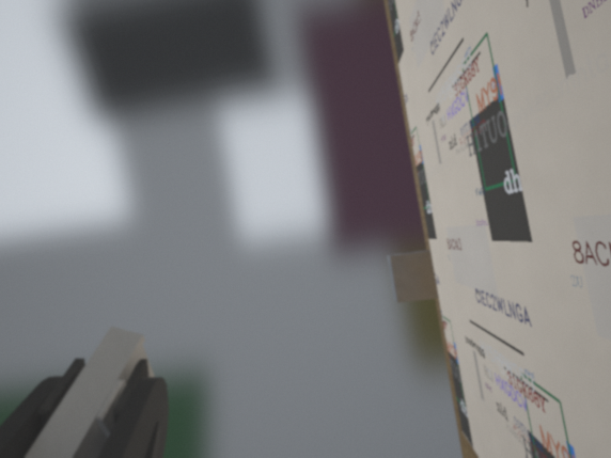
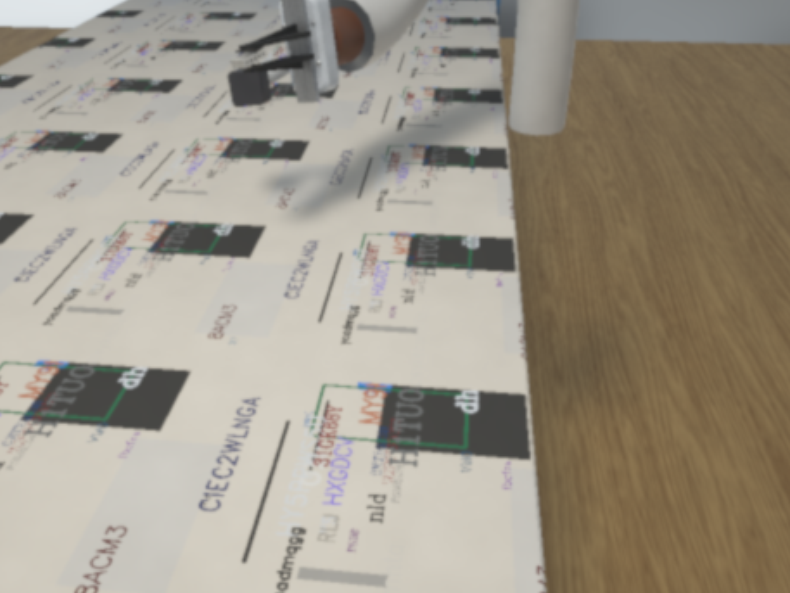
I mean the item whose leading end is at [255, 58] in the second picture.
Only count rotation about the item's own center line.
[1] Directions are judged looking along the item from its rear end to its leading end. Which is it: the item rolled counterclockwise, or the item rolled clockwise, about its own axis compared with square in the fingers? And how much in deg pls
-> 15.0° clockwise
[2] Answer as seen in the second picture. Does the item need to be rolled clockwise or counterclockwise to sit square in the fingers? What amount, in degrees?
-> 15.0° clockwise
